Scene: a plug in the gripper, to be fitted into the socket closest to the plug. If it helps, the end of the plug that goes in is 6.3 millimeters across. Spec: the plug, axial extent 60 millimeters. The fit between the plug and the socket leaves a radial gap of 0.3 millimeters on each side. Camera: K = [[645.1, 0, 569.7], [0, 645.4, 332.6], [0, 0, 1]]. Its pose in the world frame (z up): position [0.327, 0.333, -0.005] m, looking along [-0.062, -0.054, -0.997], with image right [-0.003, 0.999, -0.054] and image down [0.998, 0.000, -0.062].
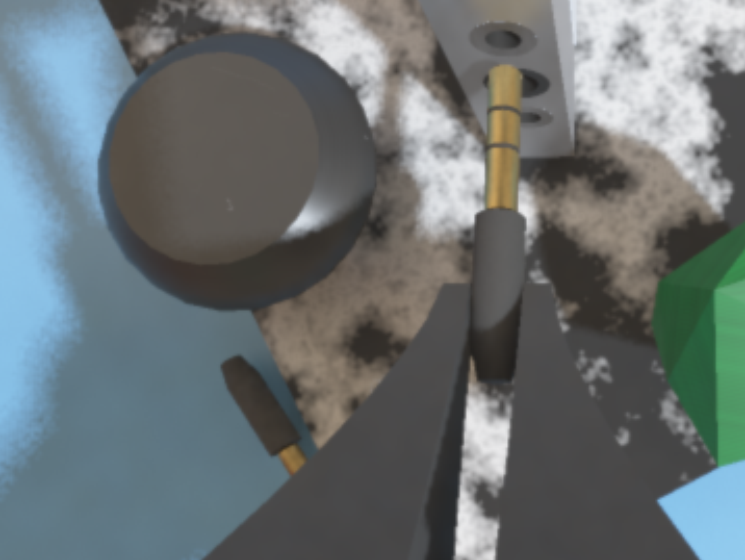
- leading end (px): x=505, y=71
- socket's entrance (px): x=503, y=39
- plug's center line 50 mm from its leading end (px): x=496, y=324
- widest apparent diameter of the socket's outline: 37 px
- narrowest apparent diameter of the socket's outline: 19 px
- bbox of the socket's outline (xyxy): [484, 30, 521, 48]
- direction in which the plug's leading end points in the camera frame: [0.01, -0.98, 0.19]
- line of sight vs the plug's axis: 57.1°
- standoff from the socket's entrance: 5 mm
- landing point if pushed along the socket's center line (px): x=505, y=47
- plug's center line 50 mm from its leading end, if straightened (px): x=503, y=329
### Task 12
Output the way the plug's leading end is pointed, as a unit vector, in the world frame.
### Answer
[-0.99, 0.00, -0.13]
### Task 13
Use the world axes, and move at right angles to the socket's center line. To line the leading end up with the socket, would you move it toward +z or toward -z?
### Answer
+z
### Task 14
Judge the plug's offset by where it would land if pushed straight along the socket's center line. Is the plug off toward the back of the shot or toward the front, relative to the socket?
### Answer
Toward the back
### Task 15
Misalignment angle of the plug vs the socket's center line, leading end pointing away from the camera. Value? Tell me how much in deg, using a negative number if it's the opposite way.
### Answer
7.4
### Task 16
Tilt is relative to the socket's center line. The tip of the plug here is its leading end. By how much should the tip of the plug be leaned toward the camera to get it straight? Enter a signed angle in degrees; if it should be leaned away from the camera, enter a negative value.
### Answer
7.4°
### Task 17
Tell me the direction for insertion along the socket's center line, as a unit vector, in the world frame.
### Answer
[-1.00, 0.00, 0.00]
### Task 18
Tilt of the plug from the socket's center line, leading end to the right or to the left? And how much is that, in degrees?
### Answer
right, 1.3°
